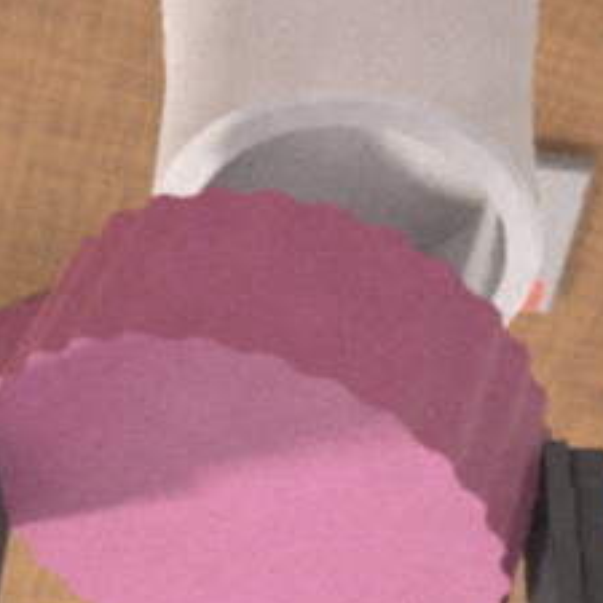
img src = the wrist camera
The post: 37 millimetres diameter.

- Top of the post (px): [346, 256]
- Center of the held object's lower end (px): [300, 392]
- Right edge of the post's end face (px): [532, 265]
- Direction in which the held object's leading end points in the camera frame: [0.24, -0.77, 0.59]
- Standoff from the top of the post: 17.7 mm
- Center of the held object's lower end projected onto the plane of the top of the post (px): [306, 252]
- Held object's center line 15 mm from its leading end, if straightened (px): [294, 529]
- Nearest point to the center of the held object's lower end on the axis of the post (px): [343, 396]

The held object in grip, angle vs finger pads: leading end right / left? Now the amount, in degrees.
Right, 15 degrees

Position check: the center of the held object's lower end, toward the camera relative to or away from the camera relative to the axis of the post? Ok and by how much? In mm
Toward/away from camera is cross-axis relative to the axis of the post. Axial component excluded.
Toward, 0.2 mm

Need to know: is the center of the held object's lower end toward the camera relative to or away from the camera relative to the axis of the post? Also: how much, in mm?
Toward, 0.2 mm
